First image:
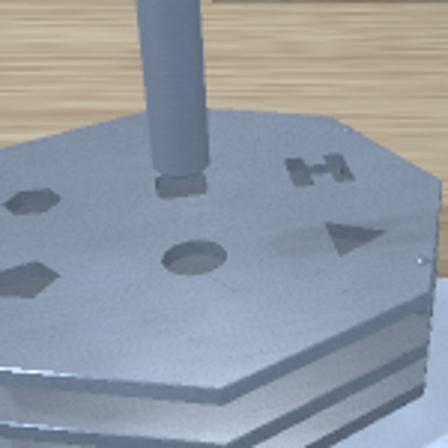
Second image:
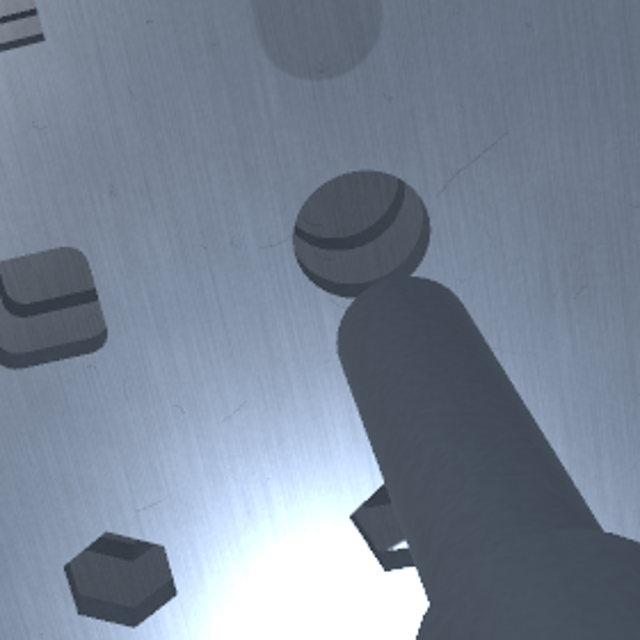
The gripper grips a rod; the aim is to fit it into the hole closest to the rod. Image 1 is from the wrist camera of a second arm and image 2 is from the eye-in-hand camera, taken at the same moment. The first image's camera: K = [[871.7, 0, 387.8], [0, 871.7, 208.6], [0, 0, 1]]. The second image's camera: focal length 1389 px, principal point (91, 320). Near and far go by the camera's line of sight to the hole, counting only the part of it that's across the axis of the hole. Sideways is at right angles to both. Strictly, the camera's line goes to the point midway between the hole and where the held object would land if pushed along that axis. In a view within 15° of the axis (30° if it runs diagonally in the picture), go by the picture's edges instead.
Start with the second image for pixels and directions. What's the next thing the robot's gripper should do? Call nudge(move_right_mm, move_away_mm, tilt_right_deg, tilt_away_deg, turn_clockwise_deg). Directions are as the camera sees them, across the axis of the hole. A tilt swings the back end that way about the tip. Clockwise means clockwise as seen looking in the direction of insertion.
nudge(0.5, -0.9, -1, 1, 0)
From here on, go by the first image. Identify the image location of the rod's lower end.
(181, 165)
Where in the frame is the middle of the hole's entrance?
(194, 257)
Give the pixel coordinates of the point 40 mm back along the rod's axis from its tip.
(170, 27)
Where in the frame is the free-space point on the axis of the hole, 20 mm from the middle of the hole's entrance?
(188, 198)
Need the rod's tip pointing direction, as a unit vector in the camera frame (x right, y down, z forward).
[-0.05, 0.86, 0.51]
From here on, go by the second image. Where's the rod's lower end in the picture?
(402, 335)
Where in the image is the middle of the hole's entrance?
(361, 235)
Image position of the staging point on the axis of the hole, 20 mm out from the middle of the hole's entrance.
(387, 292)
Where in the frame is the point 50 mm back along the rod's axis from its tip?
(515, 569)
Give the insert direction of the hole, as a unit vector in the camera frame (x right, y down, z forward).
[0.02, -0.41, 0.91]
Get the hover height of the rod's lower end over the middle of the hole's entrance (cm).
3.06 cm
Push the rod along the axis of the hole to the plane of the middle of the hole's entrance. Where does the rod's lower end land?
(360, 242)
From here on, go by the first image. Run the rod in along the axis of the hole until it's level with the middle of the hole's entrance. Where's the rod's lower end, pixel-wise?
(191, 257)
